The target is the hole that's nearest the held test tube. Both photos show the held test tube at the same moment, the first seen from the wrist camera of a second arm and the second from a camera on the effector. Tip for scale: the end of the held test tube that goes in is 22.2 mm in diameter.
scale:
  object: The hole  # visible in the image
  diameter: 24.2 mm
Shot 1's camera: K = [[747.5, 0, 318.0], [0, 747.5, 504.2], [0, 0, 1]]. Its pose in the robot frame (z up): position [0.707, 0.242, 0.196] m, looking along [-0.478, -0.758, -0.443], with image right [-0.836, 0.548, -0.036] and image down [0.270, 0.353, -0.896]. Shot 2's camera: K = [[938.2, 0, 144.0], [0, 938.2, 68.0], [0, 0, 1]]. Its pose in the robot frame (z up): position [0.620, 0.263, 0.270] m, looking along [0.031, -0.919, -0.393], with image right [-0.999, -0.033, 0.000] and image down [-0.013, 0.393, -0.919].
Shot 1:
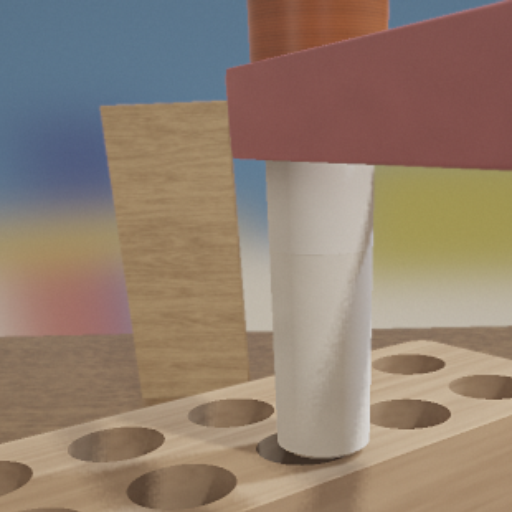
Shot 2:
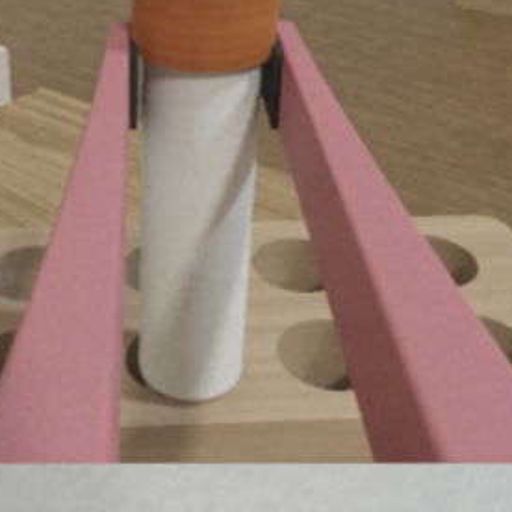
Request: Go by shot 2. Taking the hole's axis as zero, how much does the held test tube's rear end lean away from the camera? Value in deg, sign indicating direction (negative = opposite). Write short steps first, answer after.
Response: Tip at [190, 366]
50 mm back along its center line: [198, 167]
If it were straight, that would be at [195, 164]
The difference has a component of 2.7 px nearer to the camera
At about 2.48 px/mm, that's 2.7 / 2.48 = 1.1 mm
Its rear end leans asin(1.1 / 50) = 1° that way, so its tip points further from the camera
=> -1

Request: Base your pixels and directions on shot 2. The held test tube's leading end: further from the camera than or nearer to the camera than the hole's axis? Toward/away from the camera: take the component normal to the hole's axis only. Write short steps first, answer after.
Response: Shot 2: tip at [190, 366], hole at [178, 358]
Shot 1: tip at [323, 442], hole at [305, 445]
Let g be the gap along the axis, d the offset away from shot 2's camera, and s the offset to the right in shot 2
s ≈ 2.5 mm
In shot 2 it looks -1.5 mm out along the axis: 0.76 g + 0.65 d = -1.5
In shot 1 it looks 4.4 mm across the axis (right is positive): -0.5 d + 0.86 s = 4.4
Solving: g = 1.9 mm, d = -4.5 mm
=> nearer

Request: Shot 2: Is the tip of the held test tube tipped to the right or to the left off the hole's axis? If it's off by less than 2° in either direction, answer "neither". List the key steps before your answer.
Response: Tip at [190, 366]
50 mm back along its center line: [198, 167]
If it were straight, that would be at [195, 164]
The difference has a component of 2.9 px to the right
At about 5.09 px/mm, that's 2.9 / 5.09 = 0.6 mm
Its rear end leans asin(0.6 / 50) = 1° that way, so its tip points to the left
=> neither

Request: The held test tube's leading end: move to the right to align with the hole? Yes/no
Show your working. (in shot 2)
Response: Tip at [190, 366], hole at [178, 358]
Gap along the axis ≈ 1.7 mm
Pushed straight in, it lands at [190, 372]
Its miss has a component of 11.5 px to the right
Scale that way ≈ 4.53 px/mm
Offset = 11.5 / 4.53 = 2.5 mm
=> no
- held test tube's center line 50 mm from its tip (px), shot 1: [320, 222]
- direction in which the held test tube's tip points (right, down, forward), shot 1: [0.01, 0.89, 0.45]
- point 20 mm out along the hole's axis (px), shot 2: [180, 284]
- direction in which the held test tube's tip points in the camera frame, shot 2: [-0.01, 0.91, 0.41]
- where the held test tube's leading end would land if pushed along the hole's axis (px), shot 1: [323, 448]

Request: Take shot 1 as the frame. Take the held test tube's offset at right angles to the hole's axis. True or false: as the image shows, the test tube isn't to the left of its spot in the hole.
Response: True
